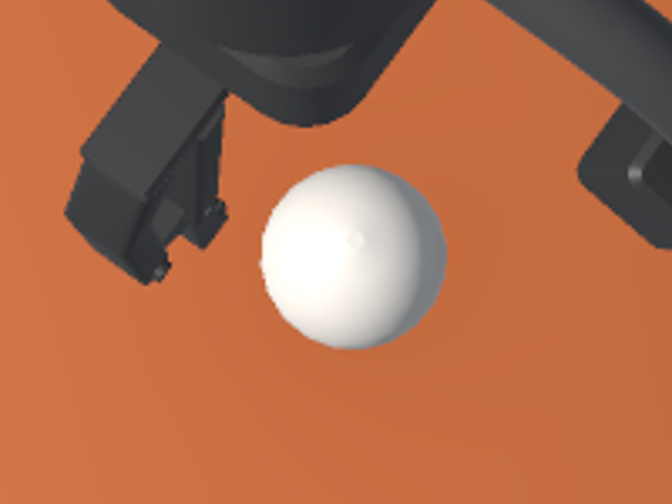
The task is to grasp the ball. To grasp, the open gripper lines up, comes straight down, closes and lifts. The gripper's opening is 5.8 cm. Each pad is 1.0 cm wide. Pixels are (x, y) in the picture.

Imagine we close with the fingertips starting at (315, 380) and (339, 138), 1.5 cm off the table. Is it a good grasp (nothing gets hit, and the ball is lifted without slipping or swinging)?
Yes
